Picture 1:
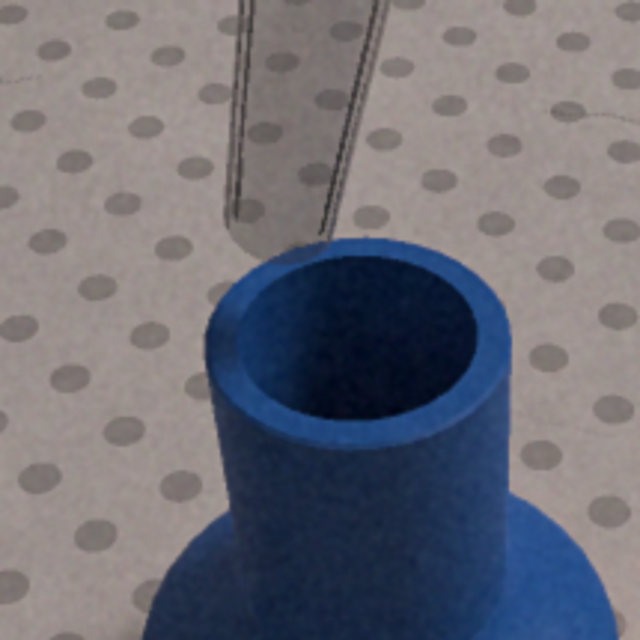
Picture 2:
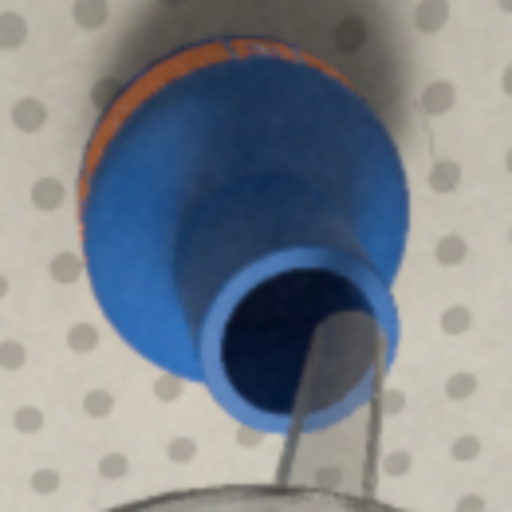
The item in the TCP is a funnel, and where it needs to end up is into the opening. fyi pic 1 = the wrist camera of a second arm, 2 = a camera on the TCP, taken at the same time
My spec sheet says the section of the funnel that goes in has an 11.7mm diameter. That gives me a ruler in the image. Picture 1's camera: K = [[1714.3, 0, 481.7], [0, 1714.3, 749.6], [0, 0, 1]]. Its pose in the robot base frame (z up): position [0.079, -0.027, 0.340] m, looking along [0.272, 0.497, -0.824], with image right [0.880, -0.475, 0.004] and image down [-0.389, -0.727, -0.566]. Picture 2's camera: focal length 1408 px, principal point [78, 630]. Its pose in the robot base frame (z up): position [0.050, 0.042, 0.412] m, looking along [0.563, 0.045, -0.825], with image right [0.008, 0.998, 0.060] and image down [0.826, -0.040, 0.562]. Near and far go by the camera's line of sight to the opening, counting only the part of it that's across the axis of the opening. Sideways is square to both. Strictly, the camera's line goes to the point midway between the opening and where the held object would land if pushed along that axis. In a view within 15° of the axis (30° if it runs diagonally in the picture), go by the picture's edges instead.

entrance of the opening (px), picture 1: [357, 335]
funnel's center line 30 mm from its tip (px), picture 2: [328, 469]
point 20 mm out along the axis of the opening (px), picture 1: [343, 143]
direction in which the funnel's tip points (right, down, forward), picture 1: [-0.21, 0.37, 0.91]
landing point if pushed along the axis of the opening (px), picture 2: [331, 310]
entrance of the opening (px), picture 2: [299, 344]

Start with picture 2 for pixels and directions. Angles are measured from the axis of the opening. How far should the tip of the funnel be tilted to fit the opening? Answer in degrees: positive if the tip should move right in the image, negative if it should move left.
-16.7°

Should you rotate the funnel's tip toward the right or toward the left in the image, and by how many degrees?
Toward the left, 16.7°
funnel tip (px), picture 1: [279, 218]
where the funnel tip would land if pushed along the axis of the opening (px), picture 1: [291, 325]

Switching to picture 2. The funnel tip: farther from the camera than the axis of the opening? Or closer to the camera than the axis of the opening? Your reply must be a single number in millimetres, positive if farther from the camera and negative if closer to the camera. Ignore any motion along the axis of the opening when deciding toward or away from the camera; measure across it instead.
-2

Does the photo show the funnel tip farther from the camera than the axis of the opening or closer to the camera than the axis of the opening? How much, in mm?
closer, 2 mm
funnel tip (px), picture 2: [350, 344]
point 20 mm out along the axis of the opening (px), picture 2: [329, 407]

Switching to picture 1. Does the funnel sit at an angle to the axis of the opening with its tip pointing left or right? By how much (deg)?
left, 10.4°

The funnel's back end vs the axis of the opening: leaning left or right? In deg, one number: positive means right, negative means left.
10.4
